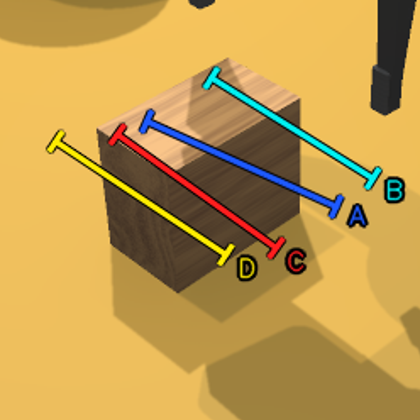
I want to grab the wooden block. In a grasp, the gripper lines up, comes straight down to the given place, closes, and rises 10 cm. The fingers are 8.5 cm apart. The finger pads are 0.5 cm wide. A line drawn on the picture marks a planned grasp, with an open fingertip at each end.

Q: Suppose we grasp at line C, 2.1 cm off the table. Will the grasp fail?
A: No
